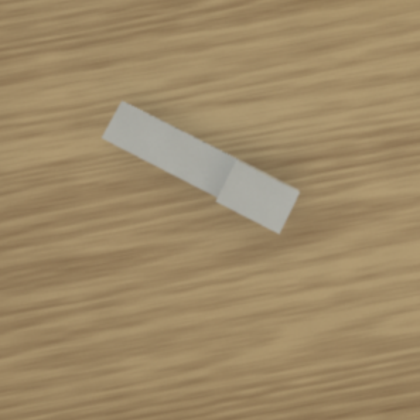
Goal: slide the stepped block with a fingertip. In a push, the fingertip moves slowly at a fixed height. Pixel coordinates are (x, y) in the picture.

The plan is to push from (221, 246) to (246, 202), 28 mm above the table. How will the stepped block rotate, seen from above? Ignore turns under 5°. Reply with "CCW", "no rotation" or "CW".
CCW
